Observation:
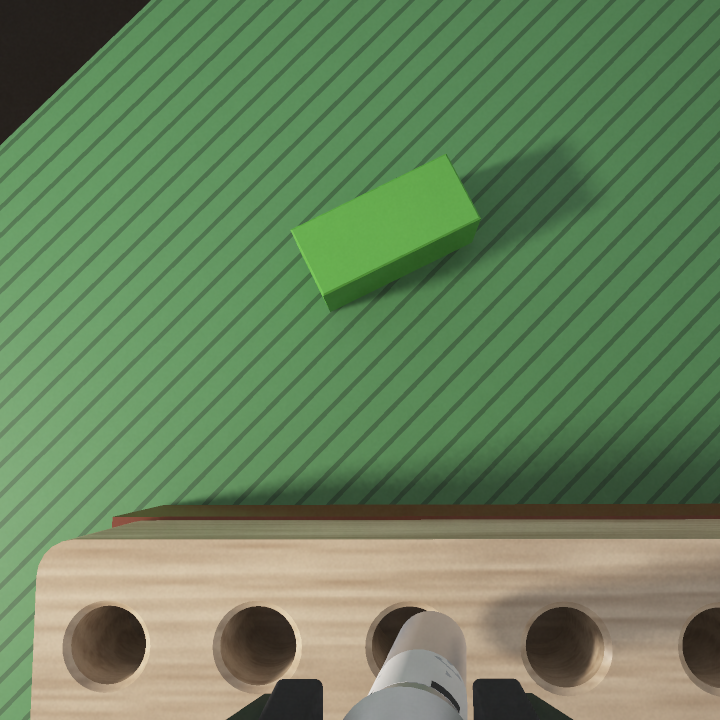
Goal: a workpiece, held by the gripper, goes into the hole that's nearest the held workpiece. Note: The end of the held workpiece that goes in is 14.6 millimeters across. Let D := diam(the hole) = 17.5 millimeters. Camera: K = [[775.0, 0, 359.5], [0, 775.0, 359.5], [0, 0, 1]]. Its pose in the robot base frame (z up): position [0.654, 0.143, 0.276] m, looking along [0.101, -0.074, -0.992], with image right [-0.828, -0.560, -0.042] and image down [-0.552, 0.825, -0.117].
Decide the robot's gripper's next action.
Tilt the workpiece's tail end 5 degrees to the right and 3 degrees toward the bottom of the picture, pivoting on its tip. Move the workpiece 4 mm to the left and 3 mm toward the bottom of the picture. Then push it straight in.

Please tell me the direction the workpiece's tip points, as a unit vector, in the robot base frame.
[-0.11, 0.00, -0.99]

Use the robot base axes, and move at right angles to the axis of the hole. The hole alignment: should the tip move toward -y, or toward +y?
+y
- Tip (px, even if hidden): [431, 646]
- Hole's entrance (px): [410, 647]
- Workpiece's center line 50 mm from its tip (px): [417, 707]
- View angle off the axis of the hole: 14 degrees
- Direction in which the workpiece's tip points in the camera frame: [0.13, 0.18, 0.98]

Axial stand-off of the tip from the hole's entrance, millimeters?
Can't tell exactly when looking along the axis: probably 0 to 17 mm. A look from the side would settle it.
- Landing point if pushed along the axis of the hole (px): [429, 635]
